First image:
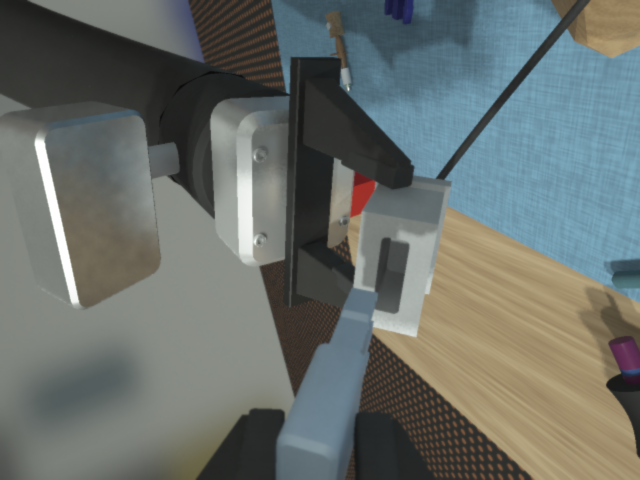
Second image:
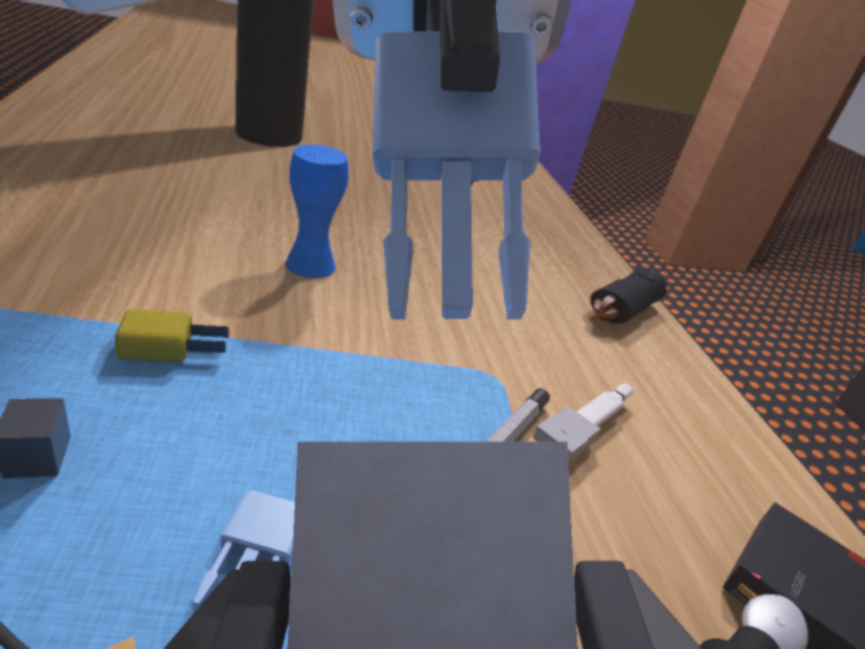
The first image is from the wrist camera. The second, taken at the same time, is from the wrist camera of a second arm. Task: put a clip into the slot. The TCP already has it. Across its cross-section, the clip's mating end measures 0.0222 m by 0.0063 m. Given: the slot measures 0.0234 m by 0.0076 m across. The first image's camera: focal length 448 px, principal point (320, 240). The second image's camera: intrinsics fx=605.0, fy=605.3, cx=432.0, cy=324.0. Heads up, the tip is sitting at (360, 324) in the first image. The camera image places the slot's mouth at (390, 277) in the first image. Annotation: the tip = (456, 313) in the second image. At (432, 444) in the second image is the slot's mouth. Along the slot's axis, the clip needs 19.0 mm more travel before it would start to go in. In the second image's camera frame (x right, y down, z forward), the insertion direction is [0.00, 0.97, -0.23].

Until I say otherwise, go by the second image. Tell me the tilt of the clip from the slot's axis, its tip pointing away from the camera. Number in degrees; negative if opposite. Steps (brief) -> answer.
Tip at (456, 313)
30 mm back along its center line: (455, 135)
If it were straight, that would be at (455, 132)
The difference has a component of 3.2 px farther from the camera
At about 3.31 px/mm, that's 3.2 / 3.31 = 1.0 mm
Its rear end leans asin(1.0 / 30) = 2° that way, so its tip points closer to the camera
Answer: -2

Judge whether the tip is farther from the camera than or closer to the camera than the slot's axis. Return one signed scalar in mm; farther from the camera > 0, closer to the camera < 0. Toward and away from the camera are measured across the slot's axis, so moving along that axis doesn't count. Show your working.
The second image: tip at (456, 313), slot at (432, 444)
The first image: tip at (360, 324), slot at (390, 277)
Let g be the gap along the axis, d the offset away from the second image's camera, and s the offset to the right in the second image
s ≈ 3.7 mm
In the second image it looks 19.1 mm out along the axis: 1.0 g - 0.03 d = 19.1
In the first image it looks -3.1 mm across the axis (right is positive): 0.99 d + 0.13 s = -3.1
Solving: g = 19.0 mm, d = -3.6 mm
Answer: -3.6

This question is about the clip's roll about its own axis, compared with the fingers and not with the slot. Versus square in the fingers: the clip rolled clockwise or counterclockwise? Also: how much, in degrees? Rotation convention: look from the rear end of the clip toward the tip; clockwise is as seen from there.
Clockwise, 2°
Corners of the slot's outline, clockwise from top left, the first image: (381, 236), (410, 241), (398, 314), (371, 308)
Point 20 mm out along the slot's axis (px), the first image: (376, 318)
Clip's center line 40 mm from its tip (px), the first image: (314, 464)
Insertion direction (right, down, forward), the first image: [0.30, -0.41, 0.86]
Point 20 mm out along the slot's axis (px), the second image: (432, 313)
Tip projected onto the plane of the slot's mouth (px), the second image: (458, 443)
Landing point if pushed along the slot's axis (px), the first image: (375, 285)
